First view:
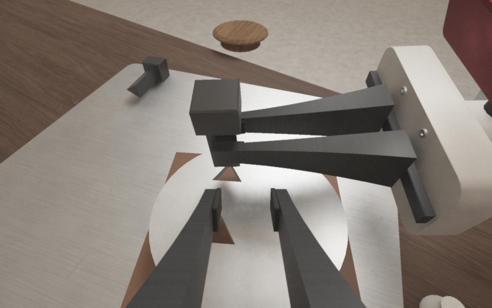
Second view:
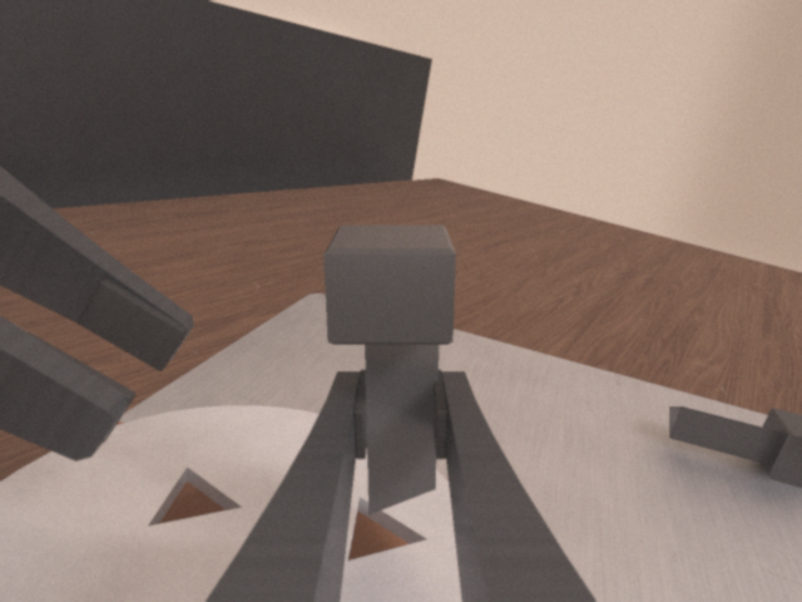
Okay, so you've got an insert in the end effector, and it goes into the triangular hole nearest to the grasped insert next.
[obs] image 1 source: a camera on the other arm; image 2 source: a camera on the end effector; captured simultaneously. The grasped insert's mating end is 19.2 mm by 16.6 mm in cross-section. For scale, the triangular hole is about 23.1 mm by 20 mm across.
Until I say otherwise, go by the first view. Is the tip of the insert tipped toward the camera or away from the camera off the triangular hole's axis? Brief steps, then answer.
If it were straight, the insert would be seen about 42° from end-on
It's seen about 34° from end-on
Its tail end leans 42 - 34 = 8° toward the camera, so its tip points away from the camera
Answer: away
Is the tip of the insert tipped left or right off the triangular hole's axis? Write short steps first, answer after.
Tip at (227, 160)
50 mm back along its center line: (219, 114)
If it were straight, that would be at (223, 105)
The difference has a component of 5.4 px left
At about 1.67 px/mm, that's 5.4 / 1.67 = 3.2 mm
Its tail end leans asin(3.2 / 50) = 4° that way, so its tip points right
Answer: right
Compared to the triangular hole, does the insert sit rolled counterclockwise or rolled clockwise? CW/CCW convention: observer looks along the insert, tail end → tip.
counterclockwise
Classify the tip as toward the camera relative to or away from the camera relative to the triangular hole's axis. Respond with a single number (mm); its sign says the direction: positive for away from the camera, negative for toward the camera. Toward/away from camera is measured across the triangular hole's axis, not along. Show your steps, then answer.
The first view: tip at (227, 160), triangular hole at (228, 174)
The second view: tip at (392, 490), triangular hole at (378, 530)
Let g be the gap along the axis, d the offset away from the first view's camera, and s the offset to the right in the first view
s ≈ 0.5 mm
In the first view it looks 10.0 mm out along the axis: 0.64 g + 0.77 d = 10.0
In the second view it looks 1.6 mm across the axis (right is positive): 0.98 d + 0.21 s = 1.6
Solving: g = 13.8 mm, d = 1.5 mm
Answer: 1.5
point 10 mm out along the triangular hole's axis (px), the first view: (227, 165)
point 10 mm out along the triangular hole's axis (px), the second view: (384, 501)
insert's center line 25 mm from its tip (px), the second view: (391, 404)
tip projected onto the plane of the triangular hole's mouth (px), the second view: (384, 532)
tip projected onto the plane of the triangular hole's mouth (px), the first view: (228, 172)
